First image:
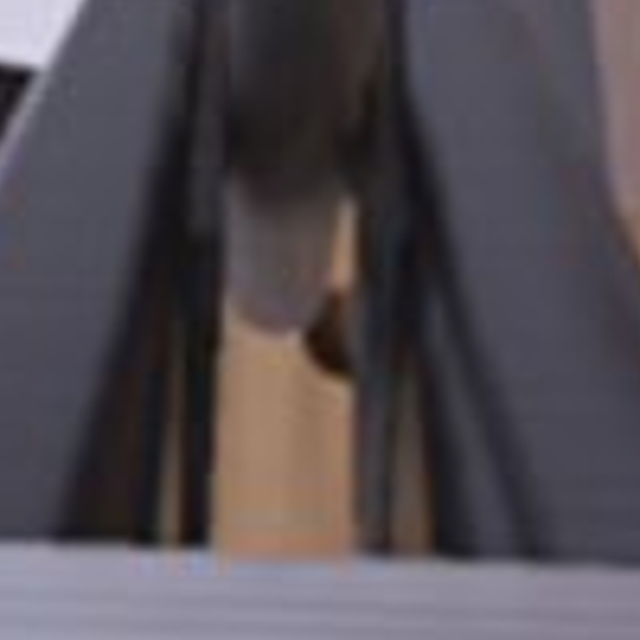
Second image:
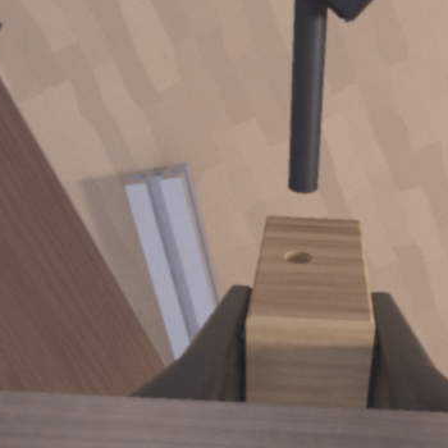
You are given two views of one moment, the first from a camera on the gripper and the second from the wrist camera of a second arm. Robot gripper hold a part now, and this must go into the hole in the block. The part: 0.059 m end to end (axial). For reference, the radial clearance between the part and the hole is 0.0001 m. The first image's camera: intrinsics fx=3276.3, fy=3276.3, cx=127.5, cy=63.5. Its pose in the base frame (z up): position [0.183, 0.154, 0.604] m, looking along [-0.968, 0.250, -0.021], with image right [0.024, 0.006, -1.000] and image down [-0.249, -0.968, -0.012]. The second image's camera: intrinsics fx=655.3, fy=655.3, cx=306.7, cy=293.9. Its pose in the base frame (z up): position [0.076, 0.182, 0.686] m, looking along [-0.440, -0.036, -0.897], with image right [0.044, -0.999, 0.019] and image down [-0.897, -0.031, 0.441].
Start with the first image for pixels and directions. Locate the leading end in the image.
(276, 285)
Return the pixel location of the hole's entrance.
(350, 333)
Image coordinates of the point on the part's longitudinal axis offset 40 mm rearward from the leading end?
(302, 41)
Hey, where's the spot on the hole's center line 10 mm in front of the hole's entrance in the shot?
(359, 293)
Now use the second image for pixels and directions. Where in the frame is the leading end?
(302, 188)
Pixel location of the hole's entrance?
(298, 257)
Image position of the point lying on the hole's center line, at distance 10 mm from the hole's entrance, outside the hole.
(300, 197)
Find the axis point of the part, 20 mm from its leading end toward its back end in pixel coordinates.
(309, 42)
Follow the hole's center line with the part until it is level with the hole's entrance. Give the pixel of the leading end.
(299, 267)
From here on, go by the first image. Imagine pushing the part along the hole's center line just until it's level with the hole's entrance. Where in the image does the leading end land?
(272, 337)
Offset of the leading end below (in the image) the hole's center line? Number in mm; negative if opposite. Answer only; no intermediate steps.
0.1
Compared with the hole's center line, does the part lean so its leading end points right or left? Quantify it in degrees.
0°
